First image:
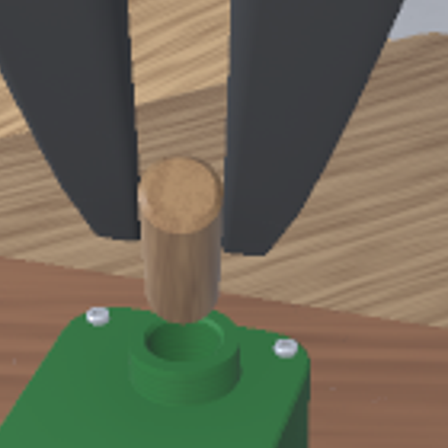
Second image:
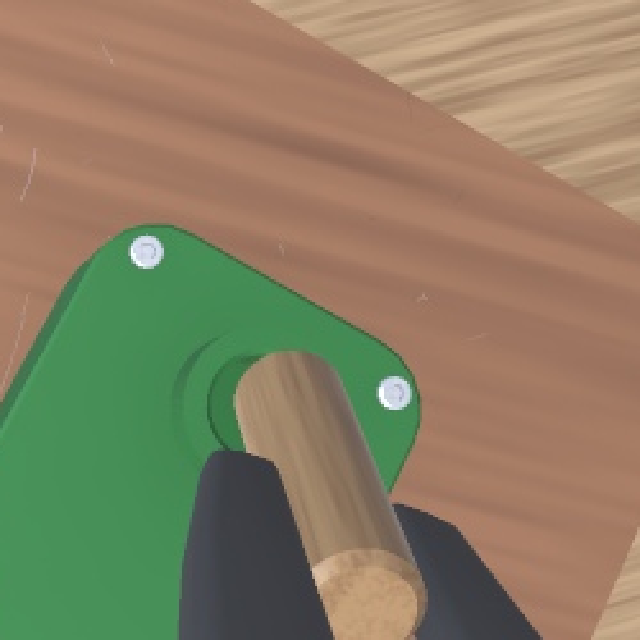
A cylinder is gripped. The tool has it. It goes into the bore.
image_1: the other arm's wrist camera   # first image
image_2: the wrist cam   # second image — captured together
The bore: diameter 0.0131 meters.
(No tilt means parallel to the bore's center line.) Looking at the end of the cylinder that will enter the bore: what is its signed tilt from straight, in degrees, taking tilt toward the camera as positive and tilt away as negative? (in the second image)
-15°
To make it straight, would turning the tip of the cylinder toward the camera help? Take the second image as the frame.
Yes
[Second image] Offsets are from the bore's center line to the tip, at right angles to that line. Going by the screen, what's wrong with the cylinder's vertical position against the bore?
It's high
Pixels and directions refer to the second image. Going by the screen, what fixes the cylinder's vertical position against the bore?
Bring it lower
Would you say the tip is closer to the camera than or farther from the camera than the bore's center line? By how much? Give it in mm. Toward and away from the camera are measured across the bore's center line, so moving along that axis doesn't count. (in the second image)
0.5 mm farther
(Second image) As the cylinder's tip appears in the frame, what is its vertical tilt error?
Tip tilted up
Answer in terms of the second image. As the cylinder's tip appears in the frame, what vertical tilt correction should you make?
Tip tilted down
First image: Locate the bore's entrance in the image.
(183, 337)
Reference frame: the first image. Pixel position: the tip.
(182, 291)
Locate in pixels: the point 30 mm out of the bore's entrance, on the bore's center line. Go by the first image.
(178, 190)
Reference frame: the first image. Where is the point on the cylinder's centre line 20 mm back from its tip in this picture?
(181, 246)
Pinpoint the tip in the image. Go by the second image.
(287, 393)
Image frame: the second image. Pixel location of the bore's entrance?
(264, 407)
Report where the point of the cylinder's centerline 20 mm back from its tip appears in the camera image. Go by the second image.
(319, 487)
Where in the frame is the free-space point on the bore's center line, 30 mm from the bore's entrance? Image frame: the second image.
(342, 388)
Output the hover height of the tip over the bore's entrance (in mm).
9.2
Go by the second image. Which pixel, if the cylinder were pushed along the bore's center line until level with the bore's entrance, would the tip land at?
(265, 399)
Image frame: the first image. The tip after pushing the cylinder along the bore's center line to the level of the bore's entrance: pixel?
(184, 334)
